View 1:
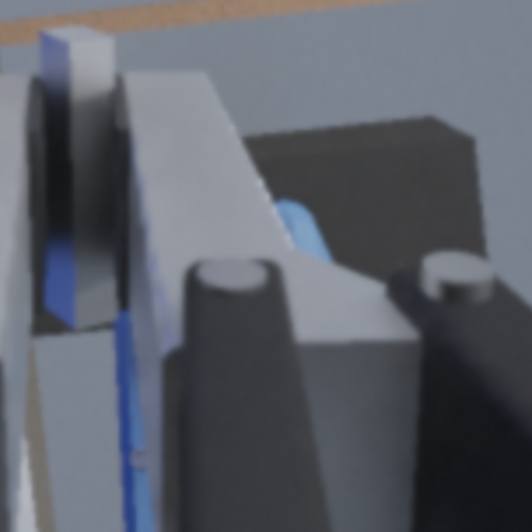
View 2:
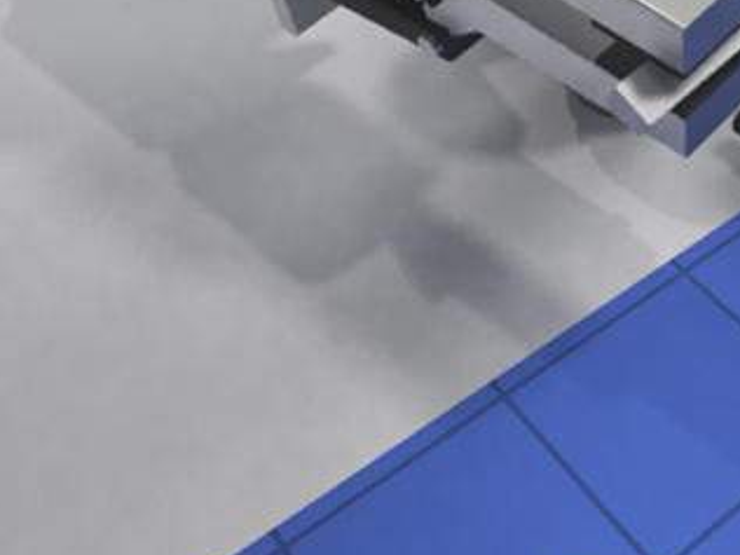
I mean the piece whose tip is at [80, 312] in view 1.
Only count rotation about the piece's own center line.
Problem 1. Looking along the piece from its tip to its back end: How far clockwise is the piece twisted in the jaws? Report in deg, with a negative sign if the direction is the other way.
28
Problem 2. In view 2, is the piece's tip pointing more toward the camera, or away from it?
Toward
